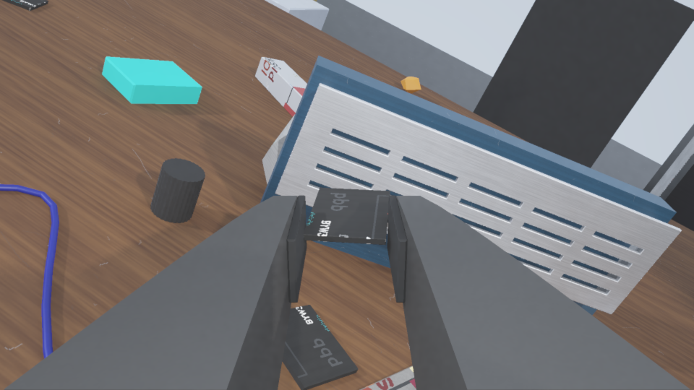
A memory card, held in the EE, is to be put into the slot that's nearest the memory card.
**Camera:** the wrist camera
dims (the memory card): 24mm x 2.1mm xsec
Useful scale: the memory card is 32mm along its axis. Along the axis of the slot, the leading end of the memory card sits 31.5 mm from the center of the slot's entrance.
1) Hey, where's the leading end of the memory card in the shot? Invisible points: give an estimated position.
(354, 191)

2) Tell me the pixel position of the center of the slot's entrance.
(352, 159)

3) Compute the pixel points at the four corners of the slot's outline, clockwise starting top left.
(325, 146), (382, 168), (379, 173), (322, 151)

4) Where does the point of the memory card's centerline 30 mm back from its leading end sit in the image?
(344, 236)

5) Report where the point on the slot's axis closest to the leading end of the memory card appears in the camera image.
(353, 198)

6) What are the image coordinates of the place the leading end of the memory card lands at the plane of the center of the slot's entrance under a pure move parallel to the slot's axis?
(353, 153)

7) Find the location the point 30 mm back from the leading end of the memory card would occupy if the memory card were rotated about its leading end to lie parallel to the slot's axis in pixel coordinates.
(356, 240)

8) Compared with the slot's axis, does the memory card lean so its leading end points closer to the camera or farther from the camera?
farther

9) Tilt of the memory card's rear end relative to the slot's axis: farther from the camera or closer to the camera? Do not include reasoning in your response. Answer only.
closer

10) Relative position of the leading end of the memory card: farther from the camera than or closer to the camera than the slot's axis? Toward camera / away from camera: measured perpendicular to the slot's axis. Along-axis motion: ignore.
closer

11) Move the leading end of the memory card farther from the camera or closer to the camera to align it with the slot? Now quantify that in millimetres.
farther, 3 mm

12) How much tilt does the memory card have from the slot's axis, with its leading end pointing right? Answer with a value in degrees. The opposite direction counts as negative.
6

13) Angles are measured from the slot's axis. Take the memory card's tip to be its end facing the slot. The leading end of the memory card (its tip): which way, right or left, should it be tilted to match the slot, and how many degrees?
Left, 6°

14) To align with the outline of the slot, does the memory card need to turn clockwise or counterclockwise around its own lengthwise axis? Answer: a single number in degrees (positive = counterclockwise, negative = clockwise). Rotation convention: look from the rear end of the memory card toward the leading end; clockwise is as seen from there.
-23

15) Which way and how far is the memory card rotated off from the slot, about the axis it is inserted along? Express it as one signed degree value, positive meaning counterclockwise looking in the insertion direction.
+23°

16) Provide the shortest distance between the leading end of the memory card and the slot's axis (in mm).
3 mm
